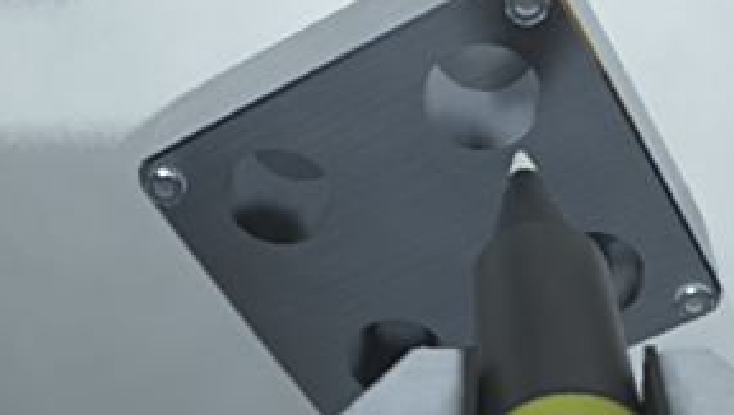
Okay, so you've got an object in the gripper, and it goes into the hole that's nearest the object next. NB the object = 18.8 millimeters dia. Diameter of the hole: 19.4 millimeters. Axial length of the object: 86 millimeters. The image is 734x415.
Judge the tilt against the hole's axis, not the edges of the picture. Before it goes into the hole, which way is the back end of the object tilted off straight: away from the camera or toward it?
The back end is tilted 4.1° toward the camera.
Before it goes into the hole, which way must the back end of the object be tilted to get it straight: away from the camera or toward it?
The back end must be tilted 4.1° away from the camera.
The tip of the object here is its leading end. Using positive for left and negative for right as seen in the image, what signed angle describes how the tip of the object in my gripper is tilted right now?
2.8°
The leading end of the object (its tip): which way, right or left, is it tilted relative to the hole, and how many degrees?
Left, 2.8°
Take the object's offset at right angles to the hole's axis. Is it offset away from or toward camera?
Away
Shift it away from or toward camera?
Toward
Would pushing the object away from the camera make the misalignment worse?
Yes
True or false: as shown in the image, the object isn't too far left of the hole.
True
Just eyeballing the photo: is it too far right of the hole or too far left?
It's too far right.
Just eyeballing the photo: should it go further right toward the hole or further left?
It should go further left.
